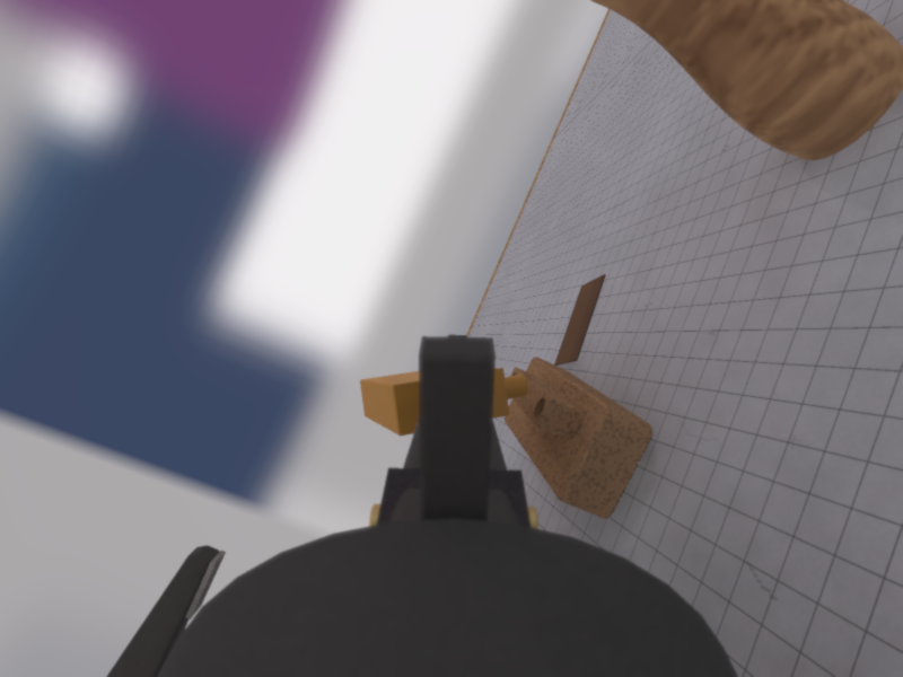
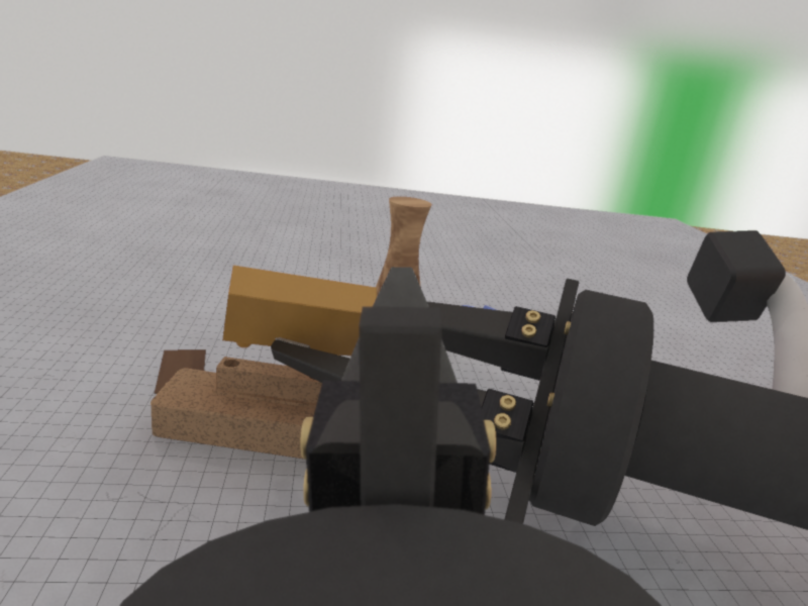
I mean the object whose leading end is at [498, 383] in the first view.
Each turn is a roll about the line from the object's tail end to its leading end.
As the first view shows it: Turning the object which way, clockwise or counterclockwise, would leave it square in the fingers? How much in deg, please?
24° clockwise
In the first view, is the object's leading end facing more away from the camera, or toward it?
Away
